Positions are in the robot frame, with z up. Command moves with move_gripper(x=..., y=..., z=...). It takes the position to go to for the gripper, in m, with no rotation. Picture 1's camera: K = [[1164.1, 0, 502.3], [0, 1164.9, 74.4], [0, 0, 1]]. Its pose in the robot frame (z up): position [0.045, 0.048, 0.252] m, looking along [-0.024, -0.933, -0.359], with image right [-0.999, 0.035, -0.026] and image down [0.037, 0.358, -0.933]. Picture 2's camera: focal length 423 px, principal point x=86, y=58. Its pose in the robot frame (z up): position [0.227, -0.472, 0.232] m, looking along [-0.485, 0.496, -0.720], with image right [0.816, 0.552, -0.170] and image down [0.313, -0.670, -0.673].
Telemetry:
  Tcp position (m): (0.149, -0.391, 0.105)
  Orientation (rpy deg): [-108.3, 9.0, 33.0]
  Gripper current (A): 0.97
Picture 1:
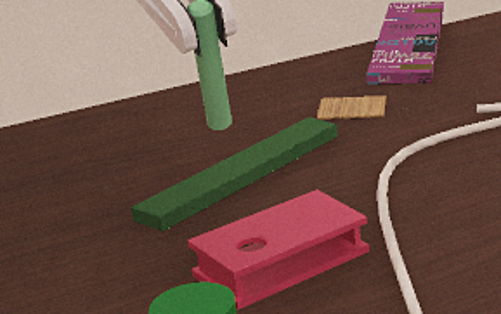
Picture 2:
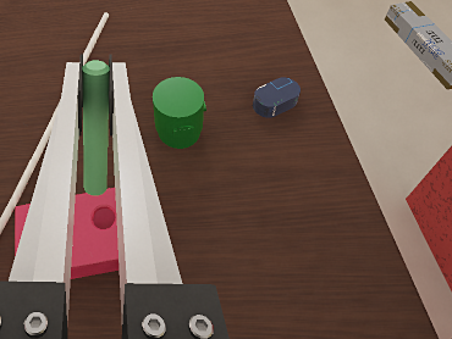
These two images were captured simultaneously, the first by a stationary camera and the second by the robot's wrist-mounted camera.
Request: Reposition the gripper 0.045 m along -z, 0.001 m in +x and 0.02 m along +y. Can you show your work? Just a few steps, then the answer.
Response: Now at (0.149, -0.391, 0.105)
Move by (0.001, 0.020, -0.045)
x: 0.149 + 0.001 = 0.150
y: -0.391 + 0.020 = -0.371
z: 0.105 - 0.045 = 0.060
Answer: move_gripper(x=0.150, y=-0.371, z=0.060)
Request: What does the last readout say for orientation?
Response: [-108.3, 9.0, 33.0]
